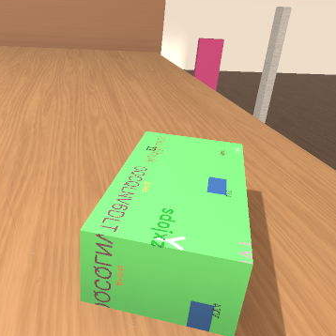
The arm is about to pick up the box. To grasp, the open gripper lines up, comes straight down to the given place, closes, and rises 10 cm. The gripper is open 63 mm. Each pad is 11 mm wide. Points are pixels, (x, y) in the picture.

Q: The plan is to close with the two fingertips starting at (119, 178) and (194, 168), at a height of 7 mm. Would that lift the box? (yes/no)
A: no
